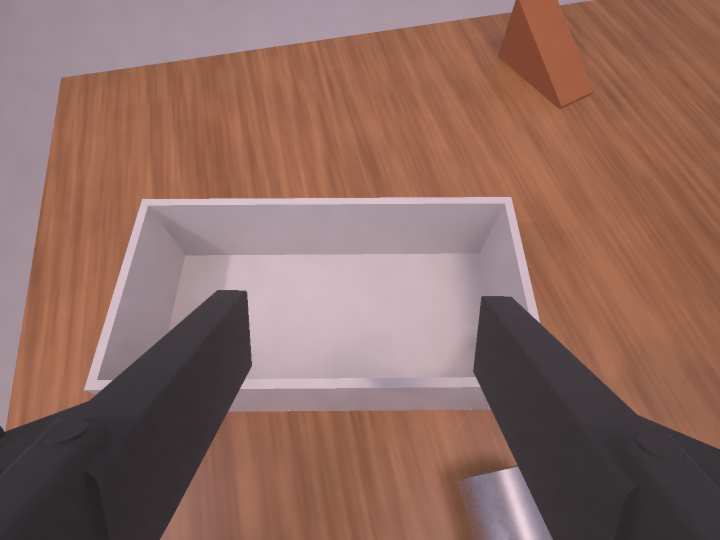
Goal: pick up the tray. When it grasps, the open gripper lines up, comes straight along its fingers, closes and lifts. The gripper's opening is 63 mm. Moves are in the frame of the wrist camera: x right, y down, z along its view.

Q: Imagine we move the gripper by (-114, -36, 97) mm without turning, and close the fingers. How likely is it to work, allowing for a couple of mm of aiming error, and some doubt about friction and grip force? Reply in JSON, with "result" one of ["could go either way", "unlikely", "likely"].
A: {"result": "likely"}

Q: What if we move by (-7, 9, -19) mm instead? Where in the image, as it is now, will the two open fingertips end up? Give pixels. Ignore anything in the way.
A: (195, 381) and (468, 388)

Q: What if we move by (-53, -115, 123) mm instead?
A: (215, 99) and (324, 101)

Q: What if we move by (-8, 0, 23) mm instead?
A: (245, 319) and (433, 324)

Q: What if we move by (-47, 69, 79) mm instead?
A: (193, 452) and (327, 456)

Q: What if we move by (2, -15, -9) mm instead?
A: (249, 276) and (496, 281)

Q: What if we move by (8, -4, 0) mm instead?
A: (277, 314) and (505, 320)

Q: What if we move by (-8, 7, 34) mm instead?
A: (254, 336) and (428, 341)

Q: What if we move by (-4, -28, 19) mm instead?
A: (254, 234) and (449, 238)
